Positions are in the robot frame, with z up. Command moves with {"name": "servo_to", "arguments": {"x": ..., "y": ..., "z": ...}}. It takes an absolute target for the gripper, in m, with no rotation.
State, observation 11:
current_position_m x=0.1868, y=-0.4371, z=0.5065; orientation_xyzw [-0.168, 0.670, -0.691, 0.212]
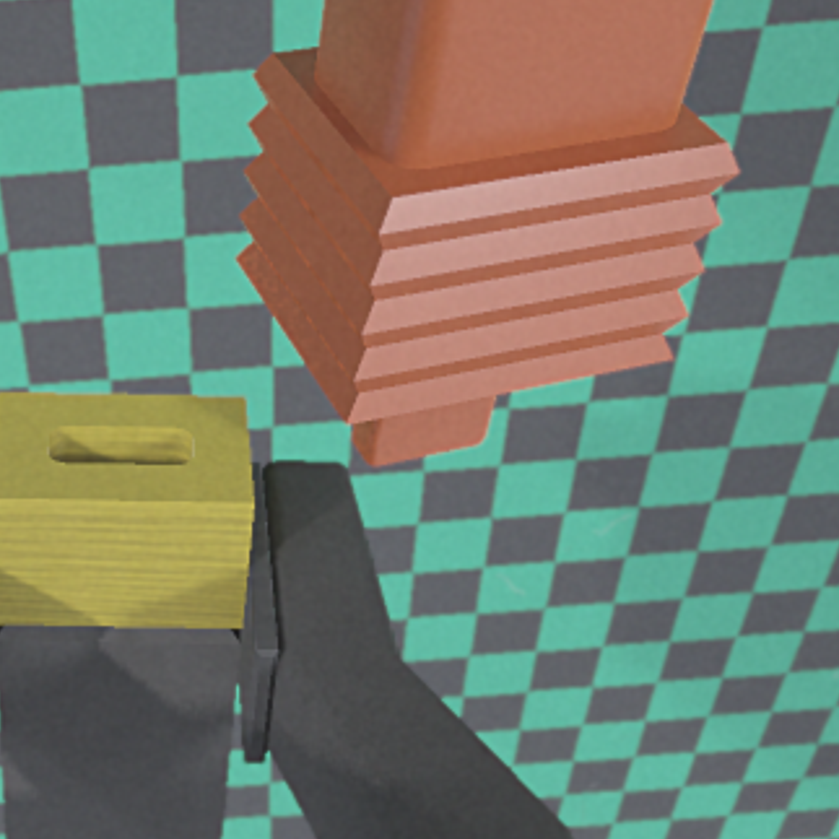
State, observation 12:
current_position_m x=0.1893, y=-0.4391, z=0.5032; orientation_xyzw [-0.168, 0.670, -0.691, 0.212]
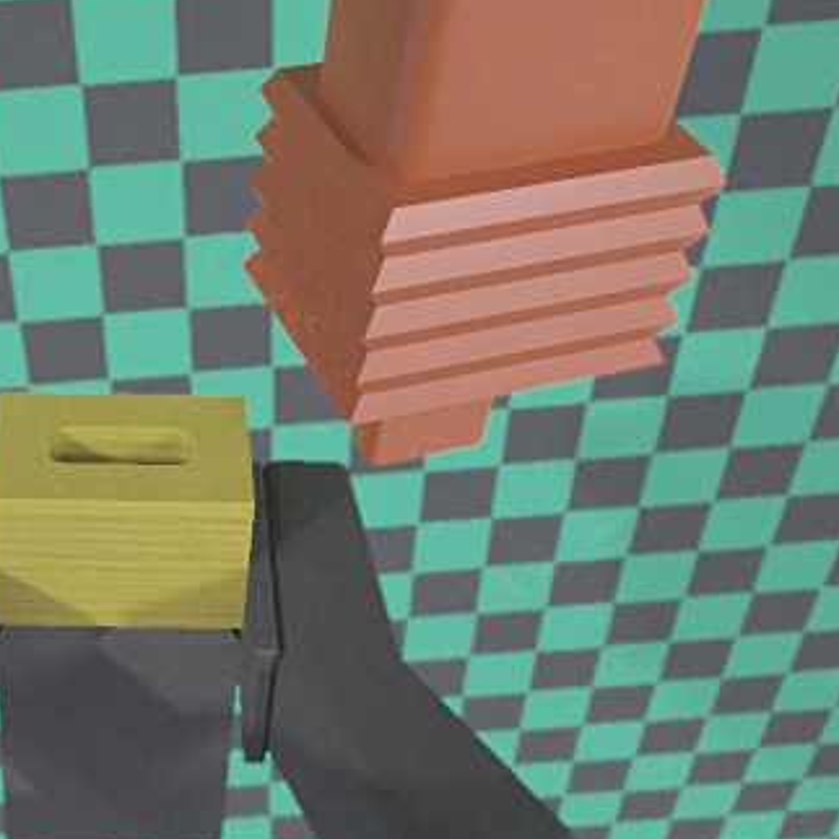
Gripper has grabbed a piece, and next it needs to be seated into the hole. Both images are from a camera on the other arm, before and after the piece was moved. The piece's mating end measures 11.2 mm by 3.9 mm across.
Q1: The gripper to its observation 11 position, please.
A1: {"name": "servo_to", "arguments": {"x": 0.1868, "y": -0.4371, "z": 0.5065}}
